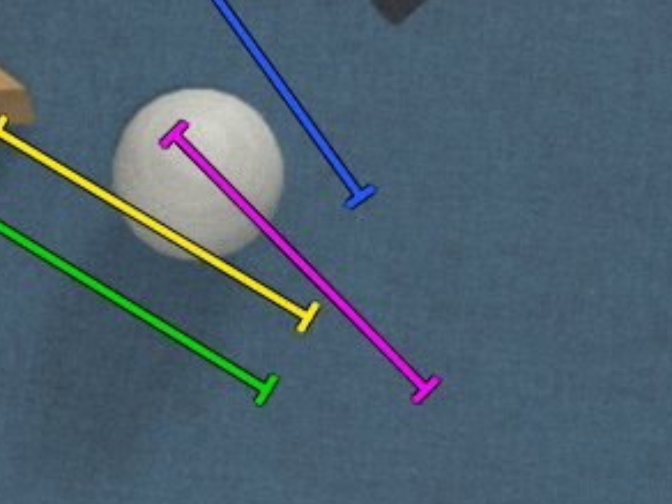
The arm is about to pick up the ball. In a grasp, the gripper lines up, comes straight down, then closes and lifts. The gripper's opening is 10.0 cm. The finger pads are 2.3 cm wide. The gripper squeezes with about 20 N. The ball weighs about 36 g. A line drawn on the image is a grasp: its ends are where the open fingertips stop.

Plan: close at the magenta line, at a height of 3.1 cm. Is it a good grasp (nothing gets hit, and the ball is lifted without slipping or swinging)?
No.
